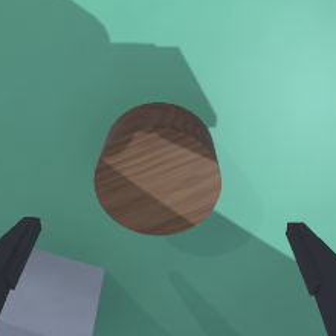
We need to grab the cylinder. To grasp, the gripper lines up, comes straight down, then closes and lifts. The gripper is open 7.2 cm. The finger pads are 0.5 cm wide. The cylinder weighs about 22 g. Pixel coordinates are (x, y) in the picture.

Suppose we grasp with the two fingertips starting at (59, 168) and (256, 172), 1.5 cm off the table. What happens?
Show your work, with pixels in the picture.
Way in: clear.
The fingers overlap it by 0.9 cm from their tips.
Width at the pads: 4.2 cm
Once gripped, the pads press on it head-on.
Weight: about 22 g
Center of mass: (158, 168), 0.0 cm horizontally from the middle of where it's gripped
The pads can hold that.
Answer: It's held firmly, and lifts cleanly.
